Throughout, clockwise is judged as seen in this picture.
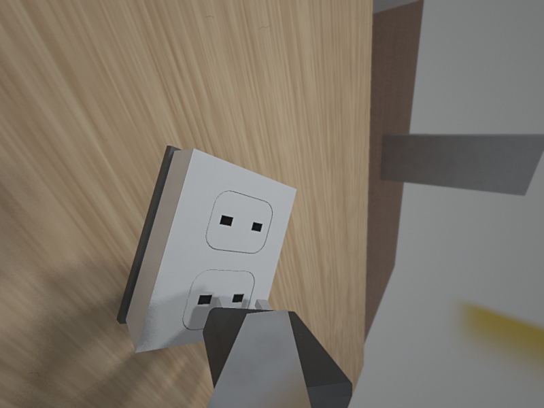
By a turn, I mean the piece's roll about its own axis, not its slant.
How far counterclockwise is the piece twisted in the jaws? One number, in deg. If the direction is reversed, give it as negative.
-28
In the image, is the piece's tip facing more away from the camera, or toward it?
away
